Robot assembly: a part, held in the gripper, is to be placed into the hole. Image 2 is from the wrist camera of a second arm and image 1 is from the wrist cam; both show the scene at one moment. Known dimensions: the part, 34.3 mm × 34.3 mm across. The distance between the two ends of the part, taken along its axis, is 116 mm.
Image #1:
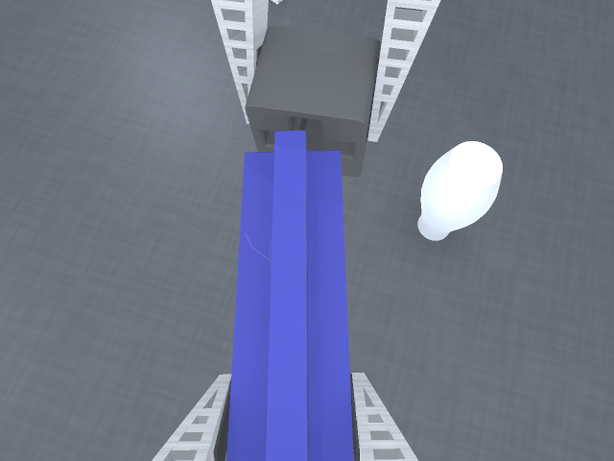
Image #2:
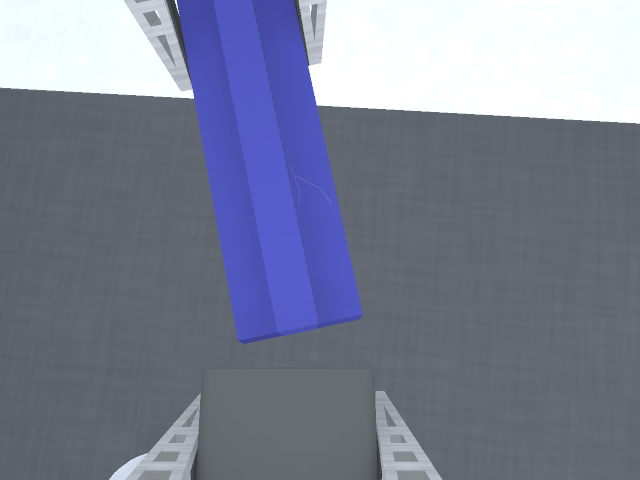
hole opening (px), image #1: (307, 144)
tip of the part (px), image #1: (293, 157)
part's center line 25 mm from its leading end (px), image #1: (292, 218)
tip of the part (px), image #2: (302, 331)
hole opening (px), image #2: (292, 367)
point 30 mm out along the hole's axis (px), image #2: (293, 264)
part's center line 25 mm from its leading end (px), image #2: (284, 244)
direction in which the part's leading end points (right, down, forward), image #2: [0.20, 0.97, -0.16]
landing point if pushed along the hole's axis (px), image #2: (302, 367)
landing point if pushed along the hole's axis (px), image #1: (298, 134)
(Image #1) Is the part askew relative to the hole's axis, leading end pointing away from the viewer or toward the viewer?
away
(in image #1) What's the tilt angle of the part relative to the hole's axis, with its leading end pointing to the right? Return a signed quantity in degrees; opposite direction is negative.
-11
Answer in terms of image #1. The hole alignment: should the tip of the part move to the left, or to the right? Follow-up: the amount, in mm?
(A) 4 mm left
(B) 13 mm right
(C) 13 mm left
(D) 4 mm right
D
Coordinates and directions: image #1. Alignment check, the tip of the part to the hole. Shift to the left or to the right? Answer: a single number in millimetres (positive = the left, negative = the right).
-4
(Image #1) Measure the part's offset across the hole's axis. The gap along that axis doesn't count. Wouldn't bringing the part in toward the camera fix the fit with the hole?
No
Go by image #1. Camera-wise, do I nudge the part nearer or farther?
farther
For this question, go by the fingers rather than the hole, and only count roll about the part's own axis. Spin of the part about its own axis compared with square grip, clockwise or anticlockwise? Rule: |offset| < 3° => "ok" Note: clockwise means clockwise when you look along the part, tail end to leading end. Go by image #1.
ok
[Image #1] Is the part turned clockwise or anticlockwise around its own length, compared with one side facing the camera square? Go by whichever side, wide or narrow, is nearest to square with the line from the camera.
anticlockwise
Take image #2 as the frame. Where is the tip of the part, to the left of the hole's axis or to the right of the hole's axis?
right
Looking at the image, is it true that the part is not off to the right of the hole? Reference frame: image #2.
No
